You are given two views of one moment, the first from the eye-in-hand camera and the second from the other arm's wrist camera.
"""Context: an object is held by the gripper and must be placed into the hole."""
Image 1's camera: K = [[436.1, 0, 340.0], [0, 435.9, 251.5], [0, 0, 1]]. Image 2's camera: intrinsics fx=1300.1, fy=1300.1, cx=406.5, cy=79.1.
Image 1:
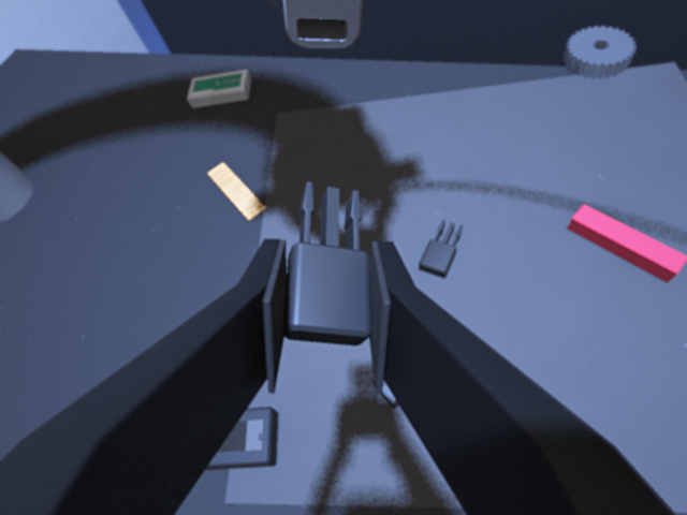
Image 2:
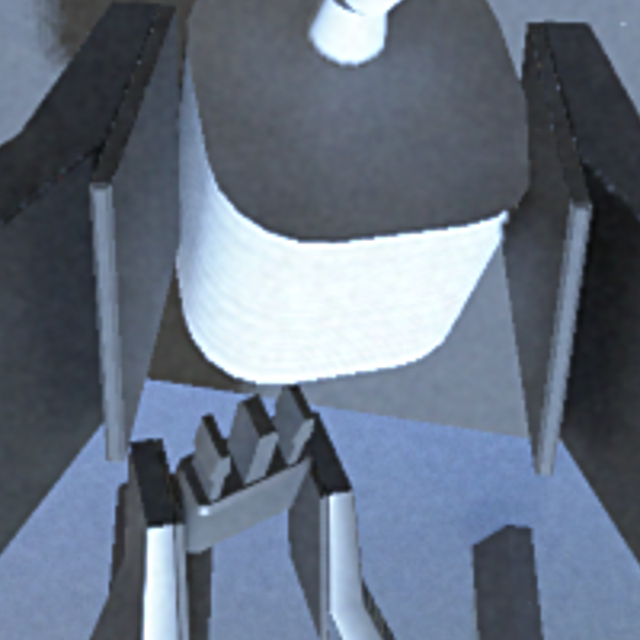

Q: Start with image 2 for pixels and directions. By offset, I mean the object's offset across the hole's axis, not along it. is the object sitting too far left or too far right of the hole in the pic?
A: too far right
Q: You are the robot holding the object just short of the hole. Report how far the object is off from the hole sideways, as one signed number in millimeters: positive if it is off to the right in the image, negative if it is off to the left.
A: +2.6 mm
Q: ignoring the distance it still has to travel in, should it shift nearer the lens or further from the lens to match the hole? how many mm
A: nearer the lens, 4.1 mm
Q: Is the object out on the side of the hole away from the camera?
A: Yes
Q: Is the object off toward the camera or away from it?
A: away
